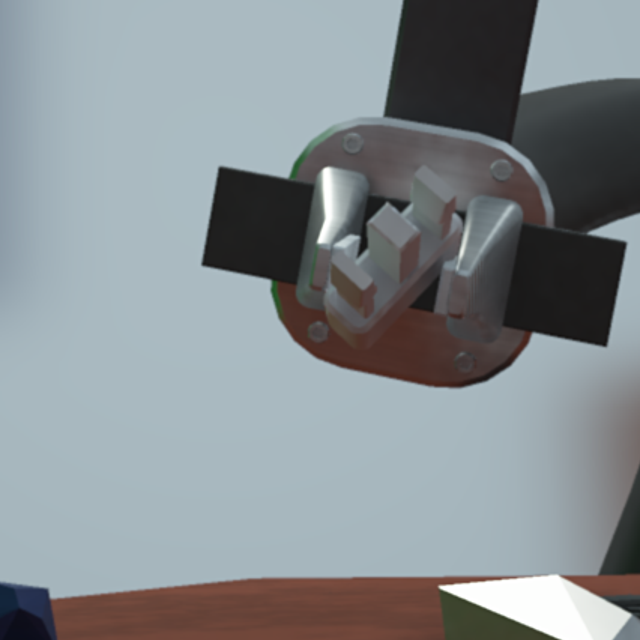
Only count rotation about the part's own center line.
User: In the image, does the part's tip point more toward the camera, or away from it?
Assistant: Toward
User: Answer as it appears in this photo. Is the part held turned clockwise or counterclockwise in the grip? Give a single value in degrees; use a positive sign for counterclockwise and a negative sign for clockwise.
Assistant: -32
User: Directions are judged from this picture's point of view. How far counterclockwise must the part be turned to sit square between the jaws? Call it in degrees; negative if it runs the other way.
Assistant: 32
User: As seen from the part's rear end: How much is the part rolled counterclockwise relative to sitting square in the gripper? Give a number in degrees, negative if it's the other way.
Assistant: 32
